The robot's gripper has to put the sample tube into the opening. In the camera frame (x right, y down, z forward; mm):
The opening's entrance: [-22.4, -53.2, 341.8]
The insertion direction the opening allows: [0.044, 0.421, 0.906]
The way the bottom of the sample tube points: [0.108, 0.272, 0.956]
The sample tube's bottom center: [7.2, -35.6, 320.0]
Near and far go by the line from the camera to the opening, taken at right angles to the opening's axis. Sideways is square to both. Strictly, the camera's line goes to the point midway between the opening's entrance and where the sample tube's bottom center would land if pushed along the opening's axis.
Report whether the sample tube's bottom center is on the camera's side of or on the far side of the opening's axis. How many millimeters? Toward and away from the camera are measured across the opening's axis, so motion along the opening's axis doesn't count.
28.3 mm to the camera's side

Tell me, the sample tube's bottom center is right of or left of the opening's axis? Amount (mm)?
27.1 mm right

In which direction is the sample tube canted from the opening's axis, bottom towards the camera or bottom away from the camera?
away

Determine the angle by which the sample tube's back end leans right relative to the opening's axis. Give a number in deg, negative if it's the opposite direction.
-5
